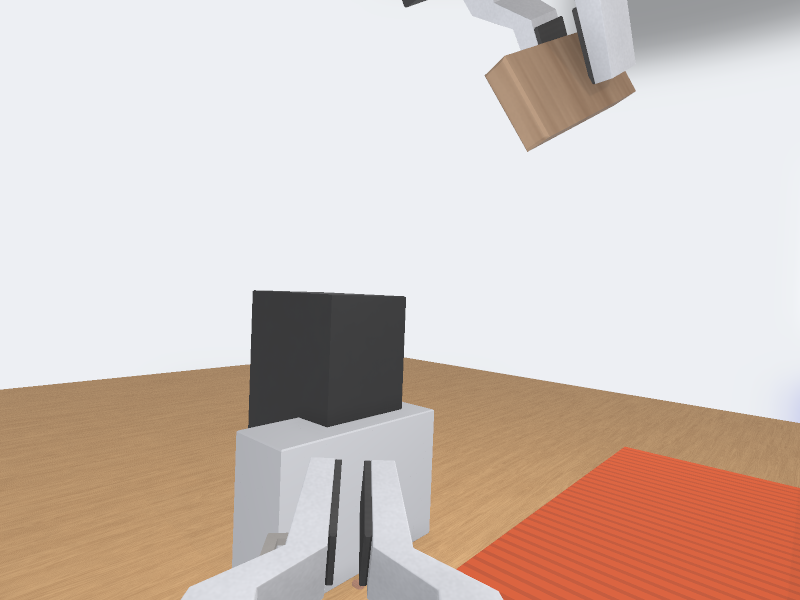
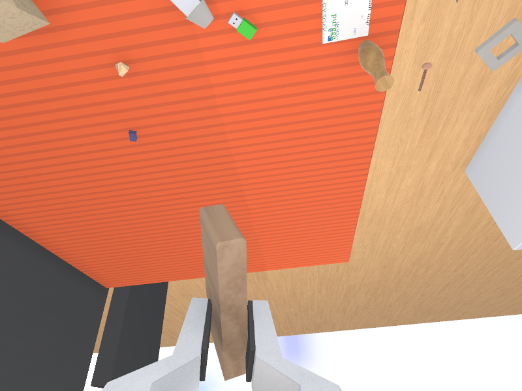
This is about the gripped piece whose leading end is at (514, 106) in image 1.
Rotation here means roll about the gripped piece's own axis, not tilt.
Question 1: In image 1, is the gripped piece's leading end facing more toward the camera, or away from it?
toward

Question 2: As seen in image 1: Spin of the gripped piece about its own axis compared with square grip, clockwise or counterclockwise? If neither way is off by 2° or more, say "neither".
counterclockwise
